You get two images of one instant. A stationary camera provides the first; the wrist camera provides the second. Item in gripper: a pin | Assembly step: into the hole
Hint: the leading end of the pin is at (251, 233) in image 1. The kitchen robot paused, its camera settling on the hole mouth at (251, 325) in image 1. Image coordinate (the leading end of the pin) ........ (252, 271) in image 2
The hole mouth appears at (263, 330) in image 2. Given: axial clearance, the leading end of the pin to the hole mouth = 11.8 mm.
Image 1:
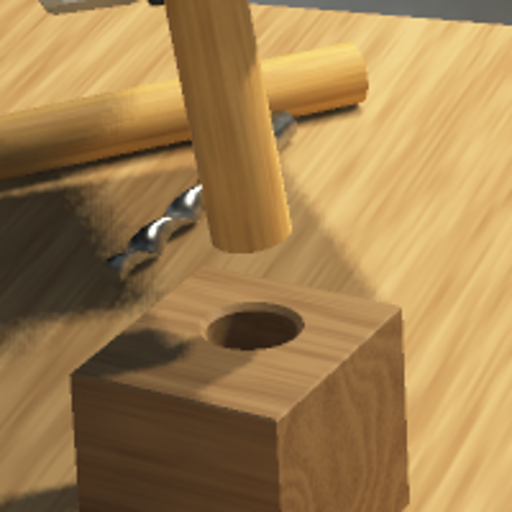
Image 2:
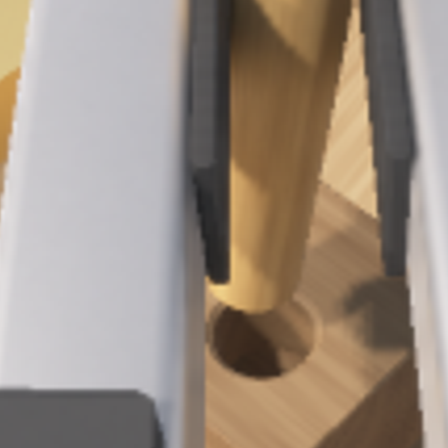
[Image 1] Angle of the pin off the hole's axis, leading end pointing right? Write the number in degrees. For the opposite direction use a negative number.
7
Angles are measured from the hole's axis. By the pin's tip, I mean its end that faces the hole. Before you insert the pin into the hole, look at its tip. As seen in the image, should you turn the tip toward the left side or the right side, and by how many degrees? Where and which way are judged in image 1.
The left side, 7 degrees
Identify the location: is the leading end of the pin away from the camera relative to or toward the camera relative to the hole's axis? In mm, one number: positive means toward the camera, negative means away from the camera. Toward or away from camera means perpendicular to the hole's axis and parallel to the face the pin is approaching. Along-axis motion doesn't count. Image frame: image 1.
0
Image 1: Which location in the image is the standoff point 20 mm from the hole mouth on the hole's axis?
(242, 168)
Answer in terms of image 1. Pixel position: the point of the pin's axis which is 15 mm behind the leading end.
(228, 117)
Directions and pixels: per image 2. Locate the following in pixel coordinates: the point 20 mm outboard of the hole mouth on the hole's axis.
(253, 227)
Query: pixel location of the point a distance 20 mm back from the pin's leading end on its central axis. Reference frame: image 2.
(270, 150)
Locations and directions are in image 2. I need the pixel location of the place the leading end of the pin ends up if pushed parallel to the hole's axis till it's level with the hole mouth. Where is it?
(258, 329)
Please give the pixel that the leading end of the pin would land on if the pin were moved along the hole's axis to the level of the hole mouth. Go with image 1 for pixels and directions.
(256, 325)
